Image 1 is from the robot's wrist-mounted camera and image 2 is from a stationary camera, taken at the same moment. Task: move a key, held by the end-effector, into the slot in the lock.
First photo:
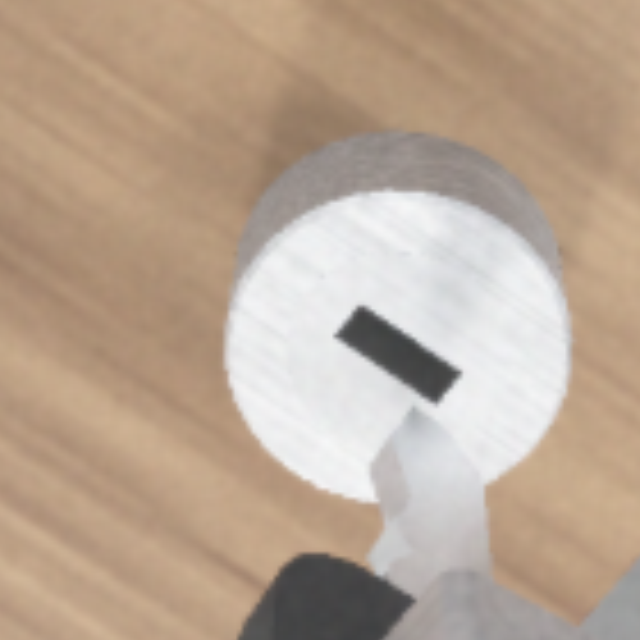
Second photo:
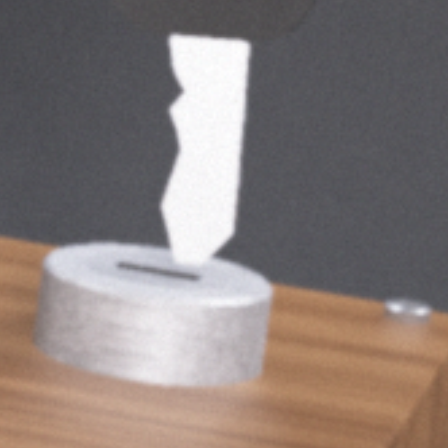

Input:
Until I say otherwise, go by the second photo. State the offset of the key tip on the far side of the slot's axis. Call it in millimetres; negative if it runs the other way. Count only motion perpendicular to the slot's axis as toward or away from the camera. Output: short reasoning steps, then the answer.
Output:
The second photo: tip at [189, 261], slot at [158, 271]
The first photo: tip at [416, 431], slot at [398, 354]
Let g be the gap along the axis, d the offset away from the second photo's camera, and s the offset to the right in the second photo
s ≈ 2.6 mm
In the second photo it looks 1.2 mm out along the axis: 0.98 g + 0.21 d = 1.2
In the first photo it looks 4.2 mm out along the axis: 0.55 g - 0.75 d + 0.38 s = 4.2
Solving: g = 1.9 mm, d = -2.9 mm
Answer: -2.9
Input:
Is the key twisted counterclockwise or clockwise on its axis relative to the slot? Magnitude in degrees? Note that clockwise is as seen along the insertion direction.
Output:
3° counterclockwise
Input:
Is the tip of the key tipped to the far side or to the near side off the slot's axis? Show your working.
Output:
If it were straight, the key would be seen about 78° from end-on
It's seen about 84° from end-on
Its rear end leans 84 - 78 = 6° to the far side, so its tip points to the near side
Answer: near side
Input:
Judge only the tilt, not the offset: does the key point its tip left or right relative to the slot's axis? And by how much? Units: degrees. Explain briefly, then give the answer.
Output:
Tip at [189, 261]
20 mm back along its center line: [208, 34]
If it were straight, that would be at [219, 38]
The difference has a component of 11.3 px left
At about 11.48 px/mm, that's 11.3 / 11.48 = 1.0 mm
Its rear end leans asin(1.0 / 20) = 3° that way, so its tip points right
Answer: 3° right
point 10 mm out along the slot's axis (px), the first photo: [399, 464]
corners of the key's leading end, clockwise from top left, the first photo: [412, 405], [443, 425], [421, 458], [390, 438]
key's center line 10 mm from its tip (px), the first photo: [420, 529]
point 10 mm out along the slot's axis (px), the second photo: [172, 161]
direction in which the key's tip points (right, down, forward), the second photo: [-0.08, 0.99, 0.06]
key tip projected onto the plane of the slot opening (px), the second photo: [186, 282]
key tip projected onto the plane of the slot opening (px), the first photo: [416, 411]
